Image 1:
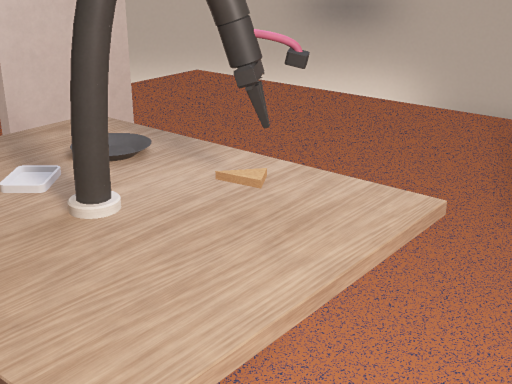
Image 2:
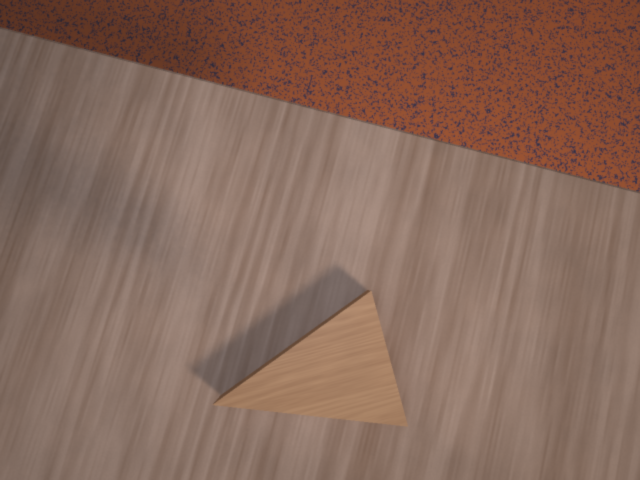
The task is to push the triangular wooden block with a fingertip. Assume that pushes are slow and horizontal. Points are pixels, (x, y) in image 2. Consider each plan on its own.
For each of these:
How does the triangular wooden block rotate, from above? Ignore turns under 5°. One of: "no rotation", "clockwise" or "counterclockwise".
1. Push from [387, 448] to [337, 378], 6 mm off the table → counterclockwise
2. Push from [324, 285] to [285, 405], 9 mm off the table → counterclockwise
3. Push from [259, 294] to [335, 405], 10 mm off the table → counterclockwise
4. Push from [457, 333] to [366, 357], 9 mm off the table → no rotation
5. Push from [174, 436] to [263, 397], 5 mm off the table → clockwise
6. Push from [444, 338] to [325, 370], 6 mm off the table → no rotation
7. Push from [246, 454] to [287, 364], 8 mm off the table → clockwise
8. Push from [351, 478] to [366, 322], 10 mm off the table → counterclockwise
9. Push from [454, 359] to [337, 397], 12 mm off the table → clockwise
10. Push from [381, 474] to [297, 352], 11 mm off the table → clockwise
